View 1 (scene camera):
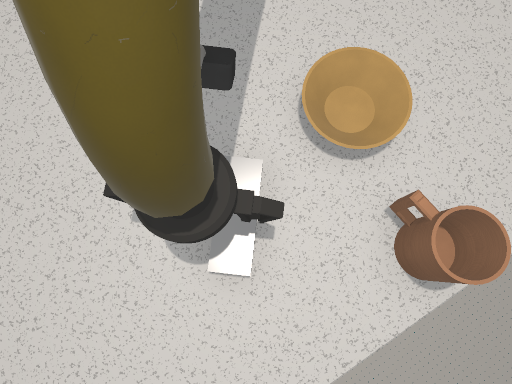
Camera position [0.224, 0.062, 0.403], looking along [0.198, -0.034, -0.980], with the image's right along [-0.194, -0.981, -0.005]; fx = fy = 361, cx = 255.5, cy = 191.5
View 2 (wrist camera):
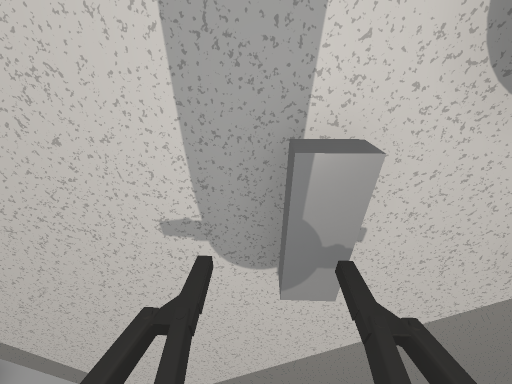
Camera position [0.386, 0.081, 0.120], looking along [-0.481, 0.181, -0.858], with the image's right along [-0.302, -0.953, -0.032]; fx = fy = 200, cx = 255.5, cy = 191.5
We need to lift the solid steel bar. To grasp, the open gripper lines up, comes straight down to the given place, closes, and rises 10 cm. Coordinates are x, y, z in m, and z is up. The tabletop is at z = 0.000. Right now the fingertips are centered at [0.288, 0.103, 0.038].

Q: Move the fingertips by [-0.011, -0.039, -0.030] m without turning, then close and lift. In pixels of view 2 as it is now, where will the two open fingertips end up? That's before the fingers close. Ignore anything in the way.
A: [276, 227] and [380, 231]

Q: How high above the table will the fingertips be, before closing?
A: 0.007 m

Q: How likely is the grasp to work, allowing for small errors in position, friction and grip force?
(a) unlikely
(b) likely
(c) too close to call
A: b

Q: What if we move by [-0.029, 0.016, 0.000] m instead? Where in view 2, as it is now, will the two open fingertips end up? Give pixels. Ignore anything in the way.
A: [209, 293] and [317, 297]

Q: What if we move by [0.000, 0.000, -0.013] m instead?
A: [216, 245] and [329, 249]

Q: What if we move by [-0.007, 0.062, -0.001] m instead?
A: [134, 283] and [243, 287]

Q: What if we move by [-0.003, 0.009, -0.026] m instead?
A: [211, 238] and [313, 241]

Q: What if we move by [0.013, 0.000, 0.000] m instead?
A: [203, 246] and [333, 251]

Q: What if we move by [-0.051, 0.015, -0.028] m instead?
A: [227, 277] and [314, 280]

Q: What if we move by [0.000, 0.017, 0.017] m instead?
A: [178, 291] and [314, 296]
